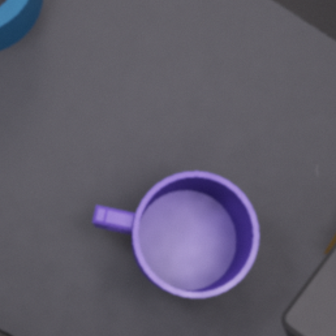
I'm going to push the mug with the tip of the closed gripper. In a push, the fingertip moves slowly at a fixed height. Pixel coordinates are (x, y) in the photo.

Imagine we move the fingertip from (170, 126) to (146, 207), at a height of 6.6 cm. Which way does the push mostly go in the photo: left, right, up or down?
down

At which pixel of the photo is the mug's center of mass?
(181, 236)

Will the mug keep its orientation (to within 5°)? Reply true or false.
false
